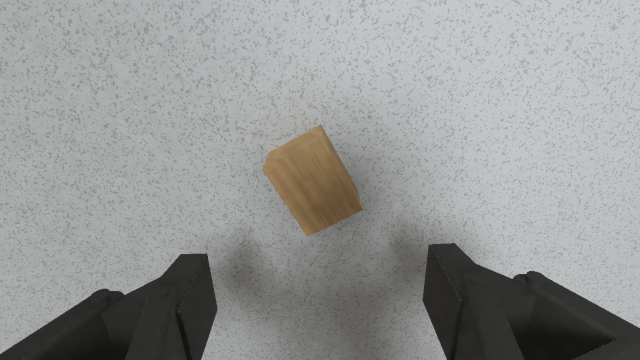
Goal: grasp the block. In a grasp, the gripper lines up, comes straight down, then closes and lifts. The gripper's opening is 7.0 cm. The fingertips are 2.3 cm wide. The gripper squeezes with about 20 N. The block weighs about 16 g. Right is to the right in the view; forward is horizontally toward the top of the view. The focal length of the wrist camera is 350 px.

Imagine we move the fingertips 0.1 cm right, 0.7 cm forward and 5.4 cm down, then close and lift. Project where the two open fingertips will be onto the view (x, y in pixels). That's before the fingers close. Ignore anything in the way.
[243, 191] and [394, 185]

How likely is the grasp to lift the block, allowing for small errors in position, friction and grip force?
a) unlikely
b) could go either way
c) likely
c

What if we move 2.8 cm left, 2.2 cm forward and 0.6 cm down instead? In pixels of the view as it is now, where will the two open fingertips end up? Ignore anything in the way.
[120, 215] and [341, 206]

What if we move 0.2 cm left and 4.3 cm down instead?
[233, 217] and [391, 210]

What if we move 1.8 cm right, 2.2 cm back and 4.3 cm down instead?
[280, 258] and [430, 251]

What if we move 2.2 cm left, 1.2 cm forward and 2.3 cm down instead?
[164, 216] and [352, 208]

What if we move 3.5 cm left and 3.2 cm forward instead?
[78, 194] and [320, 185]

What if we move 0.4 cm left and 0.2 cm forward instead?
[198, 276] and [412, 268]

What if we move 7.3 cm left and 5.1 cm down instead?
[79, 210] and [233, 204]

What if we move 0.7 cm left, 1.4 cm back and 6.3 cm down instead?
[234, 223] and [371, 217]
